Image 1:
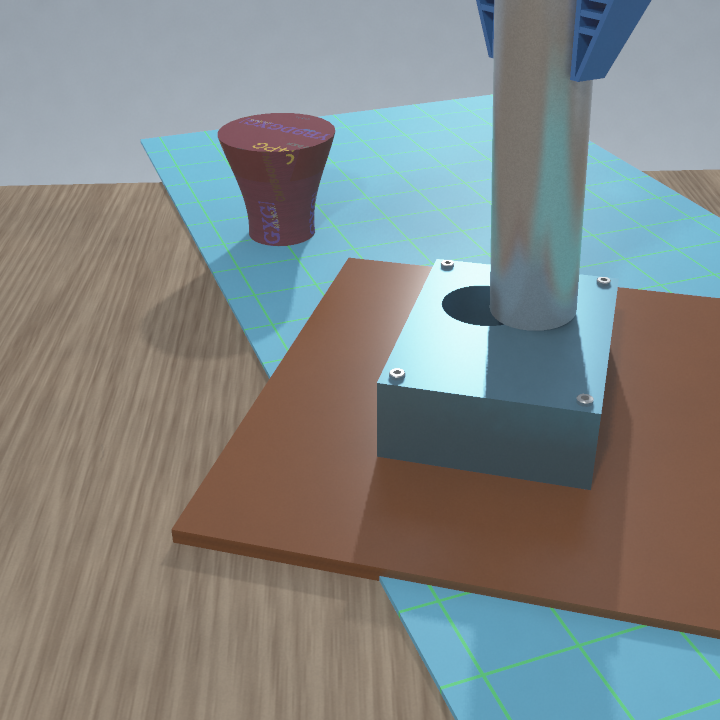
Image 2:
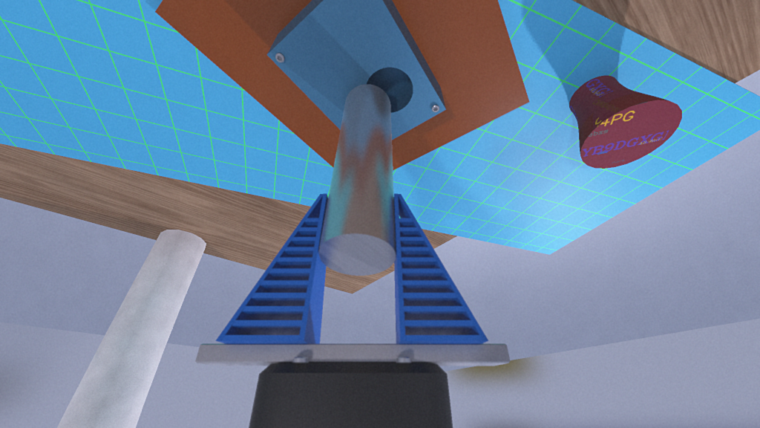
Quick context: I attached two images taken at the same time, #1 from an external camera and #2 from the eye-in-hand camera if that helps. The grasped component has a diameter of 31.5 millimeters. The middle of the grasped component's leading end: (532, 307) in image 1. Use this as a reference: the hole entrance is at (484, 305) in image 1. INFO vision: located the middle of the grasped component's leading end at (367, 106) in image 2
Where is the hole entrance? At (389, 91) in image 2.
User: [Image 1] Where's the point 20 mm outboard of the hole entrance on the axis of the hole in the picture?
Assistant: (487, 256)

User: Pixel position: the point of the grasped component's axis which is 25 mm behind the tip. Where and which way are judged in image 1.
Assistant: (535, 246)

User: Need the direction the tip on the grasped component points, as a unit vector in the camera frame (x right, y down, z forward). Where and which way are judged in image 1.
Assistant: [0.06, 0.83, 0.56]

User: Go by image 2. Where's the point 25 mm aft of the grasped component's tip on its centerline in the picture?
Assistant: (366, 127)

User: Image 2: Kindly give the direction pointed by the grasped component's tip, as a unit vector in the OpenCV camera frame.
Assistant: [0.01, -0.76, 0.66]

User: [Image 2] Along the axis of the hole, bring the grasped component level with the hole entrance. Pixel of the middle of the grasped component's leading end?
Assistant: (368, 105)

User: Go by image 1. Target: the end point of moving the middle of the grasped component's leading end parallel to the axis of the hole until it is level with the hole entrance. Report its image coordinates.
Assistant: (532, 310)

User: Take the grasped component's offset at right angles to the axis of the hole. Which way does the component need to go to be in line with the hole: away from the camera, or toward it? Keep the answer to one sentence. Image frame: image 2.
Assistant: It needs to go toward the camera.

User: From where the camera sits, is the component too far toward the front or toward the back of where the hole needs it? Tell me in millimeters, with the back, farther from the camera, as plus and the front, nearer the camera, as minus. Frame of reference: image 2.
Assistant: +10.6 mm

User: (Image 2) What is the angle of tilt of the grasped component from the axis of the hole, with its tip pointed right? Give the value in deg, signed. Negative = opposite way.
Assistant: 0

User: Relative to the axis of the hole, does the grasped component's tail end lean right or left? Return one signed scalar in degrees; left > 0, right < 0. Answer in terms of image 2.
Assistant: 0

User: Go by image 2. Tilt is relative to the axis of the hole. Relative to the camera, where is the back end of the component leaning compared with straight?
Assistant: Toward the camera

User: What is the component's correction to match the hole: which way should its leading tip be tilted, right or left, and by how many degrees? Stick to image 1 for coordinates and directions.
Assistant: Left, 2 degrees

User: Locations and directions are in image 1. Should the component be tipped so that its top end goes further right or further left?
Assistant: right
